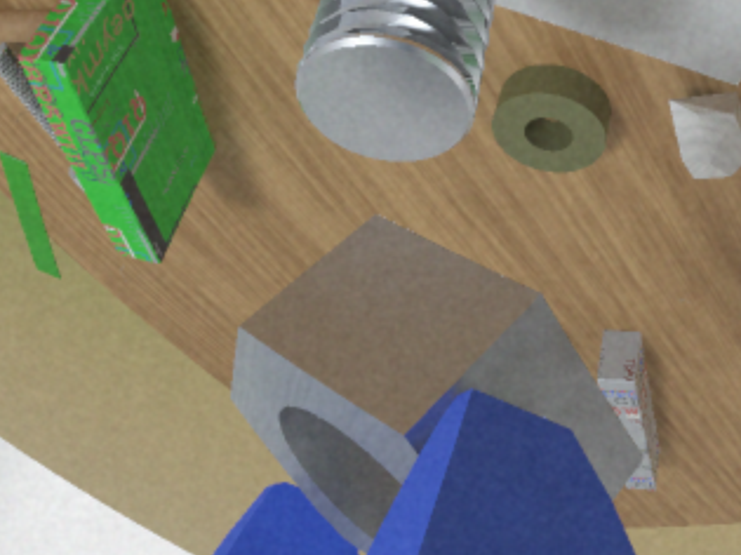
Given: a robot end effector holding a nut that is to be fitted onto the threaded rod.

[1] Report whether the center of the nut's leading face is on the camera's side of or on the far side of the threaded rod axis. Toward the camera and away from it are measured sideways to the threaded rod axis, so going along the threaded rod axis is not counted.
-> far side
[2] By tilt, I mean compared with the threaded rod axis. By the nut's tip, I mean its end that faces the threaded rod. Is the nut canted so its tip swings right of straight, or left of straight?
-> Right
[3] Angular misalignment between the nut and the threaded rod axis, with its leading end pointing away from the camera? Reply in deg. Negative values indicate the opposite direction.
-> 4.8
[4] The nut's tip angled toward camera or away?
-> away
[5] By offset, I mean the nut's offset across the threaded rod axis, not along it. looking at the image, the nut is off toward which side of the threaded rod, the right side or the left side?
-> the right side
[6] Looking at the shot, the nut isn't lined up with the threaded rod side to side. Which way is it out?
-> Right
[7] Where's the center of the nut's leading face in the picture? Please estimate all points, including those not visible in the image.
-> x=479, y=372
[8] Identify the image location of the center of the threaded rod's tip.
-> x=383, y=107
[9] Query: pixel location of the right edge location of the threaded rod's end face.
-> x=468, y=122
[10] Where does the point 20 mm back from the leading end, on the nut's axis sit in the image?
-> x=365, y=491
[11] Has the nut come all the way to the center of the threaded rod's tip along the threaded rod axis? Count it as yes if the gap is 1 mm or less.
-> no
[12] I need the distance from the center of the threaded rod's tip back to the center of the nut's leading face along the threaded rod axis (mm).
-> 29.1 mm
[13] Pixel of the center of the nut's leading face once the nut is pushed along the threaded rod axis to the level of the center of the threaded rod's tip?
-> x=499, y=172
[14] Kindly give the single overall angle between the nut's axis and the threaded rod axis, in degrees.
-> 34.3 degrees
